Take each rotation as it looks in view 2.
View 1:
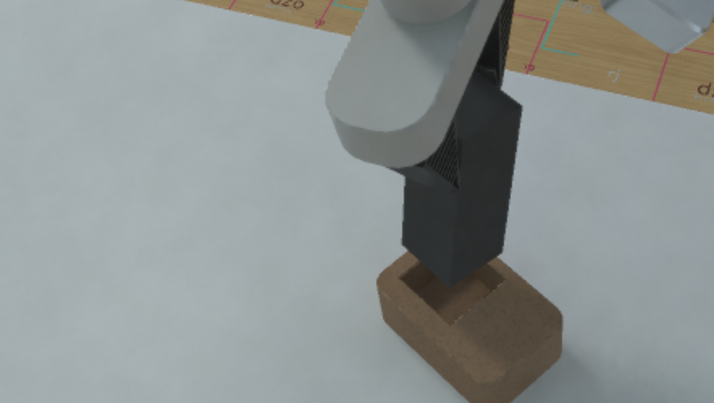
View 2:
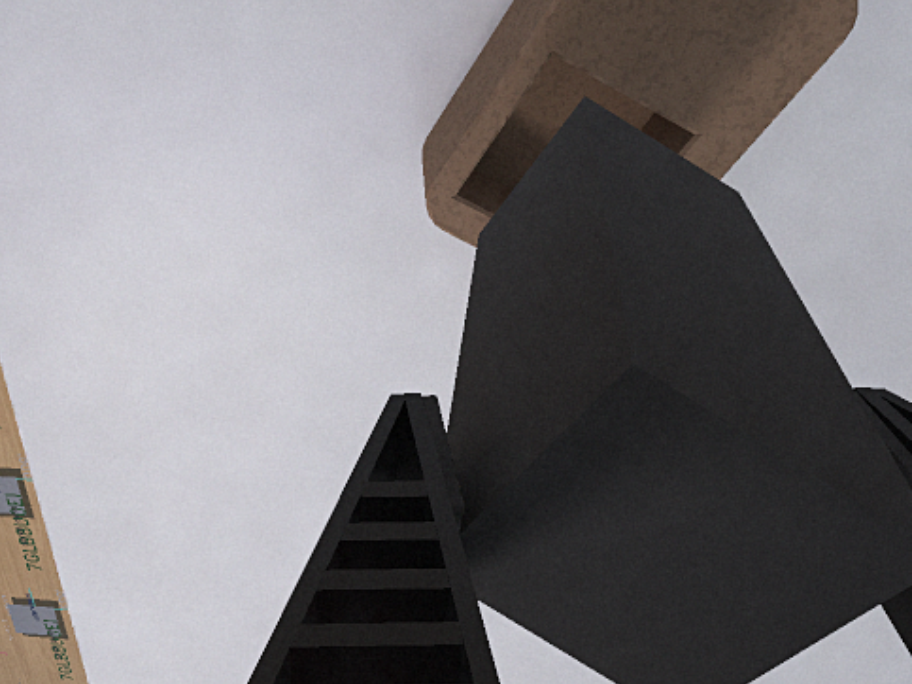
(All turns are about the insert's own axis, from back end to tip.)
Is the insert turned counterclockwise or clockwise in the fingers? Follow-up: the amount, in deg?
clockwise, 28°
